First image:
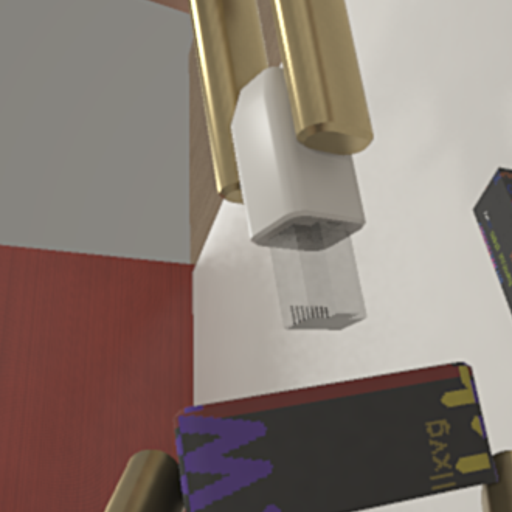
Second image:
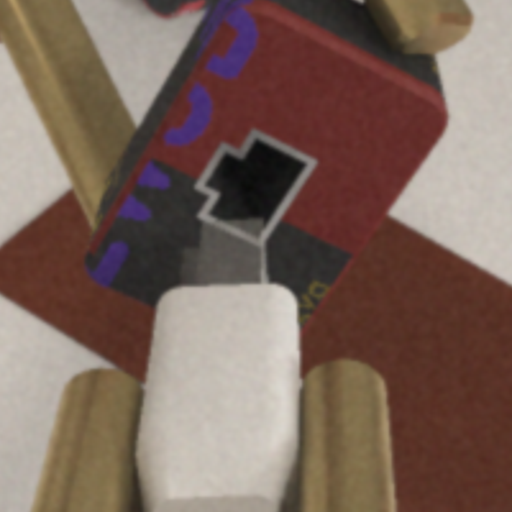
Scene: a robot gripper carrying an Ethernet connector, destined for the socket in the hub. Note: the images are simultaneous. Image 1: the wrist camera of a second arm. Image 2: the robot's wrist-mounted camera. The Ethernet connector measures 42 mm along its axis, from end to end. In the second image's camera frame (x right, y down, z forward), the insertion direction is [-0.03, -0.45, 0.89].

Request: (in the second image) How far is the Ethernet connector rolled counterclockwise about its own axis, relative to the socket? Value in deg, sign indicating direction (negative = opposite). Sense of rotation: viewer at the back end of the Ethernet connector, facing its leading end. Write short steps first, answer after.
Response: Across its leading end, its midline runs from (196, 265) to (275, 261)
Matched to the socket, that would run from (200, 247) to (270, 279)
So it's rolled about 32° counterclockwise
Final answer: 32
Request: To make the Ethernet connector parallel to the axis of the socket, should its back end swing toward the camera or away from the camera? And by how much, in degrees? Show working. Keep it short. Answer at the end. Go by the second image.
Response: Leading end at (236, 263)
30 mm back along its center line: (224, 451)
If it were straight, that would be at (220, 449)
The difference has a component of 1.7 px away from the camera
At about 8.6 px/mm, that's 1.7 / 8.6 = 0.2 mm
Its back end leans asin(0.2 / 30) = 0° that way
Final answer: 0 deg
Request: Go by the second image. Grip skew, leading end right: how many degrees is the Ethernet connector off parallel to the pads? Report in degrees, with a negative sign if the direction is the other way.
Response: -1
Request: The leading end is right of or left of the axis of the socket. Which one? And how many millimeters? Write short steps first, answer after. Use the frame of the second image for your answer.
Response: Leading end at (236, 263), socket at (257, 189)
Gap along the axis ≈ 11.1 mm
Pushed straight in, it lands at (240, 210)
Its miss has a component of 14.9 px left
Scale that way ≈ 8.52 px/mm
Offset = 14.9 / 8.52 = 1.7 mm
Final answer: left, 1.7 mm
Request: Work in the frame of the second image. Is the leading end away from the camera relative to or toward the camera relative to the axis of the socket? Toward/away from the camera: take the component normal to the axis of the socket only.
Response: away
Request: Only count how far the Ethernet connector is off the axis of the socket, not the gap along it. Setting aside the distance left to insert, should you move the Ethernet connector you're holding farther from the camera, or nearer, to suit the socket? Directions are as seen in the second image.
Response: Nearer
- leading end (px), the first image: (326, 324)
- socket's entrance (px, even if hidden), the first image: (316, 398)
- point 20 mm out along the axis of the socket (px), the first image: (293, 273)
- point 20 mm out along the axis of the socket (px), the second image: (250, 287)
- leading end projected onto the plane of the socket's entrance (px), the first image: (339, 394)
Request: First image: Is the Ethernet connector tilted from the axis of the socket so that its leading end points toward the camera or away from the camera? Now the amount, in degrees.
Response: toward, 1 deg
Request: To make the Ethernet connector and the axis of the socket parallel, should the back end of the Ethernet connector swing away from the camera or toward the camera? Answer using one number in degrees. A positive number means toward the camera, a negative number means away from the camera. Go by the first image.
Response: 1
